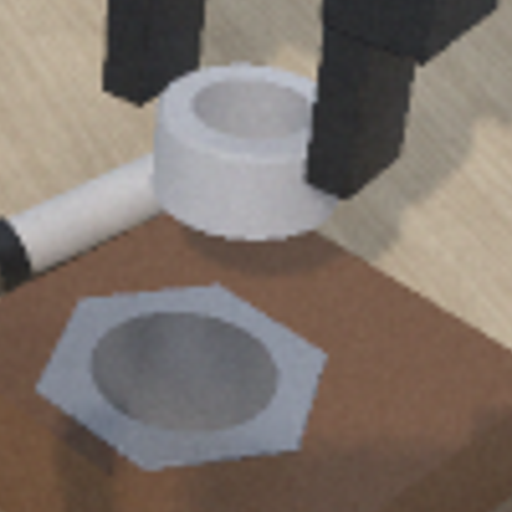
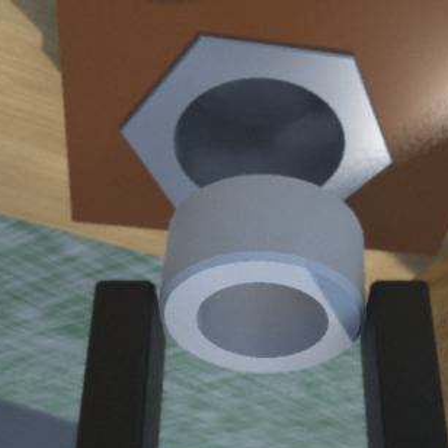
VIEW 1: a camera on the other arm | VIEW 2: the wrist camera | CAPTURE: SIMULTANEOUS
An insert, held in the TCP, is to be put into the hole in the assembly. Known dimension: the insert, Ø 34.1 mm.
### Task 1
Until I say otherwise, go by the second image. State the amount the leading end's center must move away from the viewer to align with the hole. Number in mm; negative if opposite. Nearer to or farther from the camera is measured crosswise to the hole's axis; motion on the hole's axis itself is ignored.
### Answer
11.9

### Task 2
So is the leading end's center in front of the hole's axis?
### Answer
yes

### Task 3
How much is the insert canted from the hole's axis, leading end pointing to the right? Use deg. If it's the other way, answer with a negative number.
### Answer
2

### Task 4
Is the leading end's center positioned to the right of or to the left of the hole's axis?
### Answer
right

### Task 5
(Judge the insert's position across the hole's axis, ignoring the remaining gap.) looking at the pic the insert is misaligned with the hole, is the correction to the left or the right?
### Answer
to the left
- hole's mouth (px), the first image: (184, 369)
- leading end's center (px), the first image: (245, 187)
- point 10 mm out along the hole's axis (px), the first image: (189, 328)
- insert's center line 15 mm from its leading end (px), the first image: (252, 116)
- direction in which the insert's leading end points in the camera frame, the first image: [-0.08, 0.78, 0.63]
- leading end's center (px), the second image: (265, 244)
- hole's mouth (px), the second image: (259, 147)
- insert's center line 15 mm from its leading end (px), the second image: (262, 314)
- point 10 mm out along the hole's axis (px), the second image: (259, 182)
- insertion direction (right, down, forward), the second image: [-0.02, -0.84, 0.54]
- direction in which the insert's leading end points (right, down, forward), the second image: [0.02, -0.84, 0.54]
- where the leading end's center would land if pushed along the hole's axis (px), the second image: (264, 102)
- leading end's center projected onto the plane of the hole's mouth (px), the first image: (224, 342)

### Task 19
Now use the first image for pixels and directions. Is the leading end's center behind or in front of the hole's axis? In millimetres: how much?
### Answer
behind, 9.7 mm

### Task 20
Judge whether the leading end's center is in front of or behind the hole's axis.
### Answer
behind

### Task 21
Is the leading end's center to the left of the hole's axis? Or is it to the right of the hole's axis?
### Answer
right

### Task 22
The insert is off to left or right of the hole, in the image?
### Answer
Right
